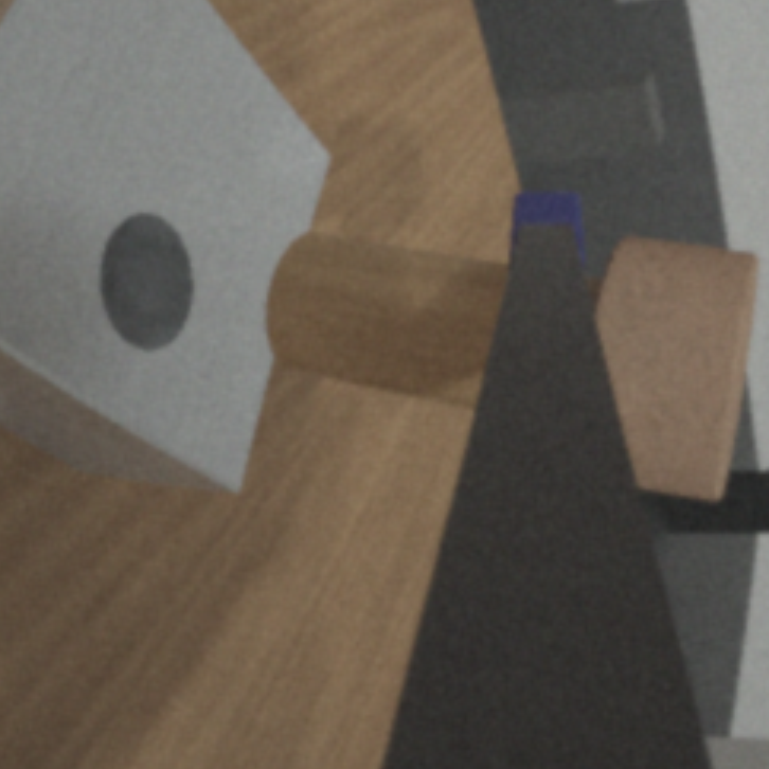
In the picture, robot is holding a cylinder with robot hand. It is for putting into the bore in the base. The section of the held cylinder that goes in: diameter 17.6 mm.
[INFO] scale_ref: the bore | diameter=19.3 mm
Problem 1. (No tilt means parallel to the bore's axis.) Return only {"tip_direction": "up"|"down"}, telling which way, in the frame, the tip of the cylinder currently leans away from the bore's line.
{"tip_direction": "up"}
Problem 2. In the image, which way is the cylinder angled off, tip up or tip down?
Tip up
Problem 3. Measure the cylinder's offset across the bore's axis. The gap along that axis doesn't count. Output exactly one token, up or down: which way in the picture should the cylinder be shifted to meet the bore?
up
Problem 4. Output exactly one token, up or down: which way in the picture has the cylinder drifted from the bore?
down
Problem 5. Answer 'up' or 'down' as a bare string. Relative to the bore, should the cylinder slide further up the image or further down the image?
up
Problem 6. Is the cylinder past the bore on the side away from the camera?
Yes
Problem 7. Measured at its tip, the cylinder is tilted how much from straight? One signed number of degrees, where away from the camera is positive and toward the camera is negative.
-4°
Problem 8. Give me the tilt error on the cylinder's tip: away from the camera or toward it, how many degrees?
Toward the camera, 4°
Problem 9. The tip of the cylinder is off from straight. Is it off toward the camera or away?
toward
